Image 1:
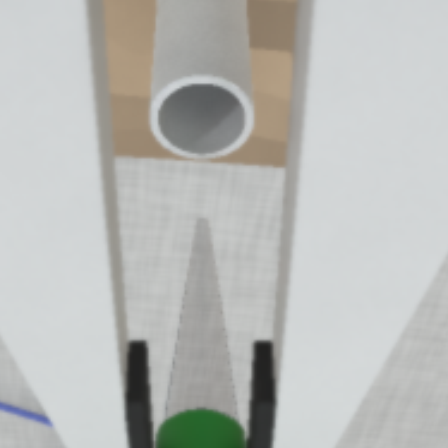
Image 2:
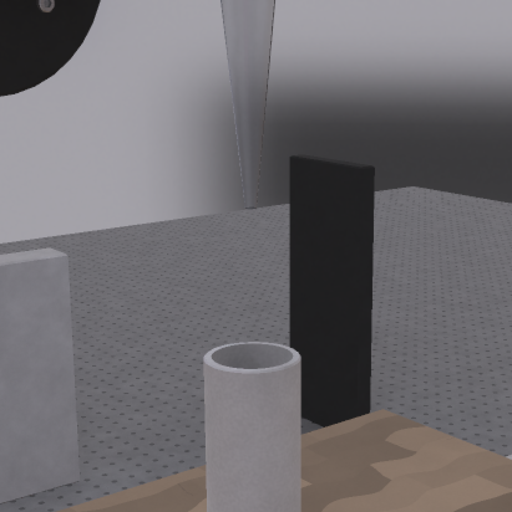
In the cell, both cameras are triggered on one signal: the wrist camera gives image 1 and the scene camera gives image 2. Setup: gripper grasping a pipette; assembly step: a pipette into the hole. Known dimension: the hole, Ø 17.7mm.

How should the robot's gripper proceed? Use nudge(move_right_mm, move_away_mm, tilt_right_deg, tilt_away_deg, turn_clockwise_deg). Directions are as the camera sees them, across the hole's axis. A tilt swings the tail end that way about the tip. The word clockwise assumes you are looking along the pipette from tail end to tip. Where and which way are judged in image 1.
nudge(-0.2, 0.2, 0, 0, 0)
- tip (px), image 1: (202, 222)
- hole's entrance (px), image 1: (201, 119)
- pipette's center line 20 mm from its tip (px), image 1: (202, 303)
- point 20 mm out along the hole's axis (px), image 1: (201, 180)
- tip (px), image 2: (250, 208)
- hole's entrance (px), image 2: (252, 355)
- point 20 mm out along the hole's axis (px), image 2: (251, 265)
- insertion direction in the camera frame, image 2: [0.00, 0.97, 0.25]
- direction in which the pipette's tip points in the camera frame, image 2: [0.01, 0.97, 0.26]
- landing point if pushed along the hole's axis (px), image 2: (252, 355)
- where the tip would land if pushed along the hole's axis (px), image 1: (202, 118)
